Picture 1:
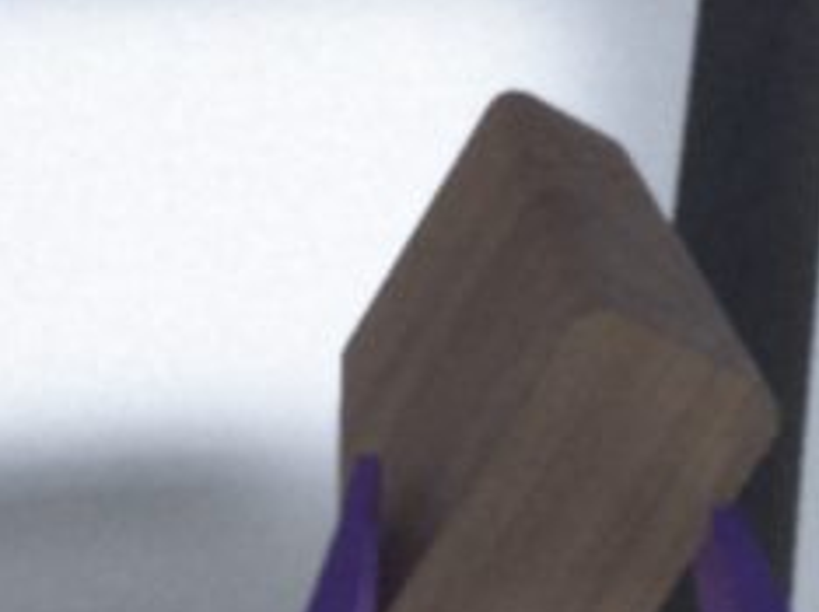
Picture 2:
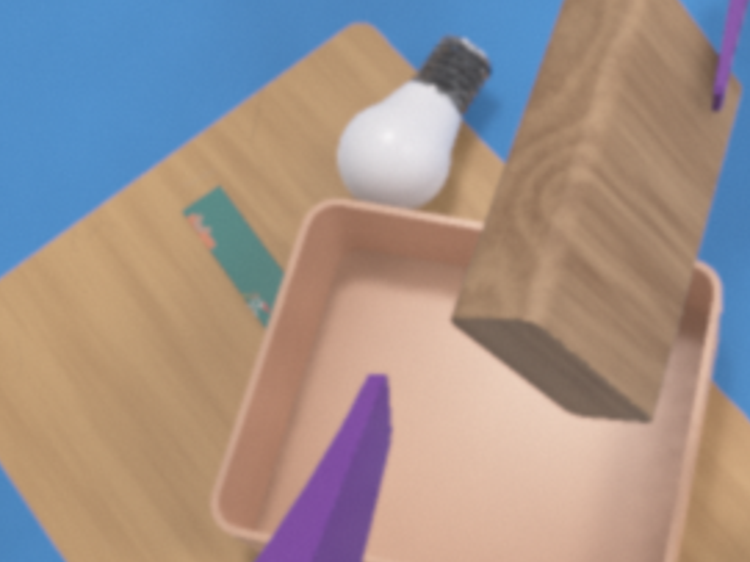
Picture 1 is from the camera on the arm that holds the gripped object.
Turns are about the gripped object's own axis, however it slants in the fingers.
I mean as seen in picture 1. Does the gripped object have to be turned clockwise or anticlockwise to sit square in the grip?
Anticlockwise
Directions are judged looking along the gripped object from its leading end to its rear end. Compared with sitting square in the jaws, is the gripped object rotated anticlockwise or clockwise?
Anticlockwise
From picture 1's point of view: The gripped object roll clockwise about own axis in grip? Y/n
Yes
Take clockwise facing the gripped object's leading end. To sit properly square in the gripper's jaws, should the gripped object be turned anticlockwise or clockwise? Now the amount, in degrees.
Clockwise, 30.4 degrees
